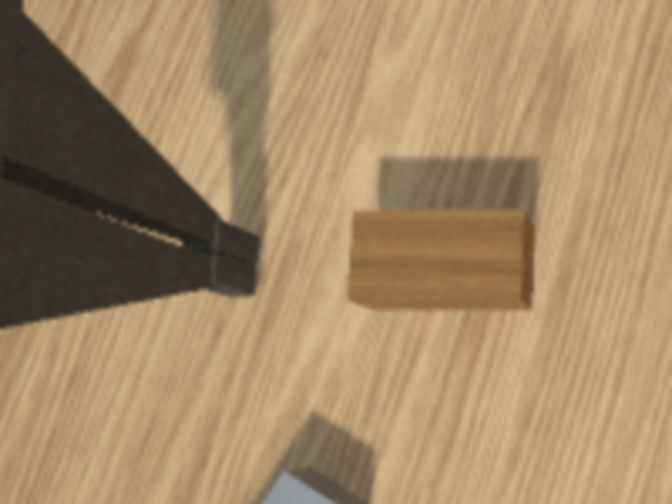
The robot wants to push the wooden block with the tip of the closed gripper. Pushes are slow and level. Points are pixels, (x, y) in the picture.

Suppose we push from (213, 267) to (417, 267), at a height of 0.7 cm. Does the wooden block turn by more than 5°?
No
